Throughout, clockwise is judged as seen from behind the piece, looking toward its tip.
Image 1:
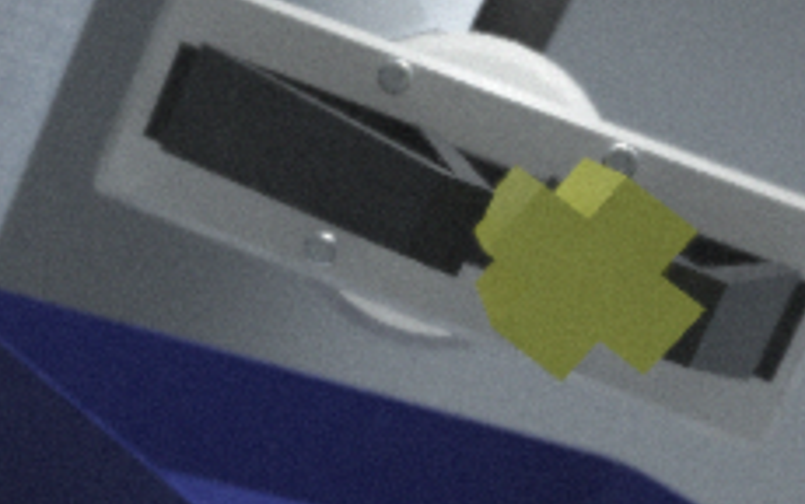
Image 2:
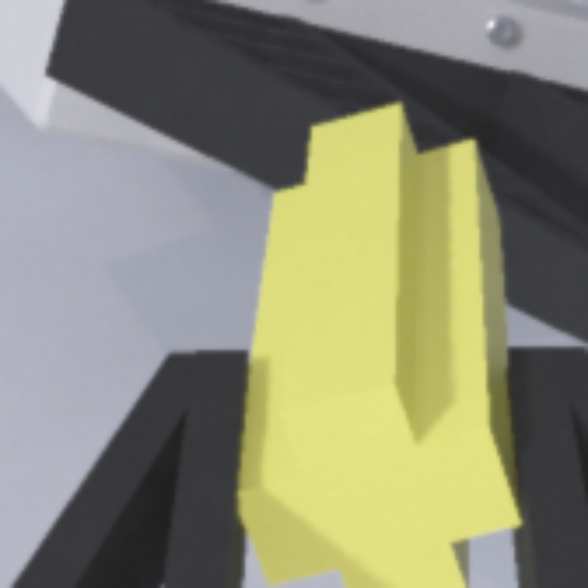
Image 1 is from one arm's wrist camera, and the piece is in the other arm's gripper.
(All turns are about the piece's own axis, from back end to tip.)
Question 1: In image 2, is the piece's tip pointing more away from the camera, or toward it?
Away
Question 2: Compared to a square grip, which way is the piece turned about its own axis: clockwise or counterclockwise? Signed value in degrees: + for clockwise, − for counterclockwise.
-17
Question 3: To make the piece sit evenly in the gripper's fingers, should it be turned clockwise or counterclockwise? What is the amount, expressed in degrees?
17° clockwise
